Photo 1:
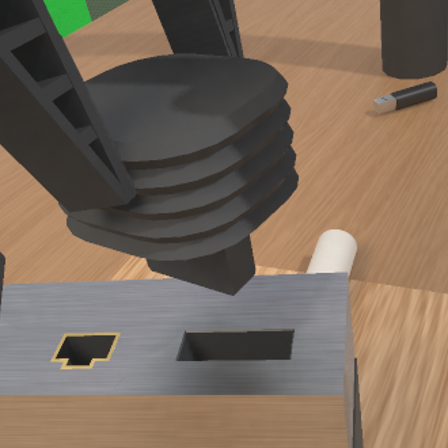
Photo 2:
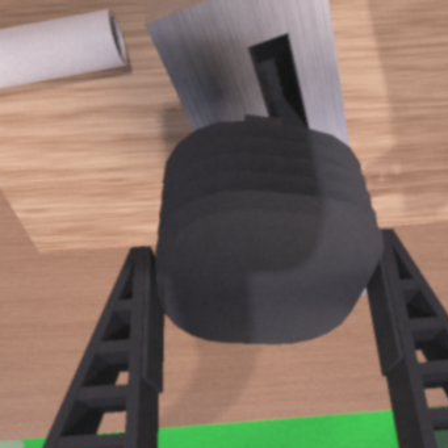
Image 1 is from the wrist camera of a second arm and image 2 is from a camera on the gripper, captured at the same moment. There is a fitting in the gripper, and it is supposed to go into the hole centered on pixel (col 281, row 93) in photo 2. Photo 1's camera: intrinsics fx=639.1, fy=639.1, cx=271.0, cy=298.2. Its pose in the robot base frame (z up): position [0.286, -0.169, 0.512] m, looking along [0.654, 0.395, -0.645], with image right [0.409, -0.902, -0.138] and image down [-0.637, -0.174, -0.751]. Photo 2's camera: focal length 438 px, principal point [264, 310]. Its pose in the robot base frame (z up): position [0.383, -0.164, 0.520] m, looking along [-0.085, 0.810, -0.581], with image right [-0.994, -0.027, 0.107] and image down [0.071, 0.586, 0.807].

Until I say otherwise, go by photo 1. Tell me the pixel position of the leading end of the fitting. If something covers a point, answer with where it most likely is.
[201, 273]
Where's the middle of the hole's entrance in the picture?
[235, 344]
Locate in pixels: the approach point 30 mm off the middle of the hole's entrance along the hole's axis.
[207, 228]
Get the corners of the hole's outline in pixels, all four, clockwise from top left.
[186, 331], [292, 329], [289, 358], [177, 359]
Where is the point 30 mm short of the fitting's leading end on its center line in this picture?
[170, 143]
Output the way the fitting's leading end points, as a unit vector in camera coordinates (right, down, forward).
[0.13, 0.78, 0.62]
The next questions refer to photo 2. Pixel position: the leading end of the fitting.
[254, 159]
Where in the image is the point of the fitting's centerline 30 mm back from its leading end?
[262, 251]
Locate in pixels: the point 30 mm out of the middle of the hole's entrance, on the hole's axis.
[301, 171]
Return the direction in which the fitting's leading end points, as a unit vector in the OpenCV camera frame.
[-0.07, -0.81, 0.58]
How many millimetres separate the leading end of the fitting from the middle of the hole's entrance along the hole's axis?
11.7 mm
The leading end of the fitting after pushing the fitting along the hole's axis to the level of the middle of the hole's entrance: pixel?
[250, 131]
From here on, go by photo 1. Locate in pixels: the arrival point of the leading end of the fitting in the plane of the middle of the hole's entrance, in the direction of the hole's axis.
[212, 313]
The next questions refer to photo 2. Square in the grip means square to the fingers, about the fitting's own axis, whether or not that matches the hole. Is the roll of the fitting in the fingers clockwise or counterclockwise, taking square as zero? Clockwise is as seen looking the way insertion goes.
clockwise
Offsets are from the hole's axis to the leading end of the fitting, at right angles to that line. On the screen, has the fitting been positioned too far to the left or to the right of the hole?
It has been positioned too far to the left.
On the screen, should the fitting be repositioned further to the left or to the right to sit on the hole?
It should be repositioned further to the right.
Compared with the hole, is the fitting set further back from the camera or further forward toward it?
Further back
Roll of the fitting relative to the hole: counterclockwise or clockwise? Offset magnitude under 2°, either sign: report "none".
clockwise
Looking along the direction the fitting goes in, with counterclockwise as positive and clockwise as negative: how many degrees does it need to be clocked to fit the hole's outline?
25.7°
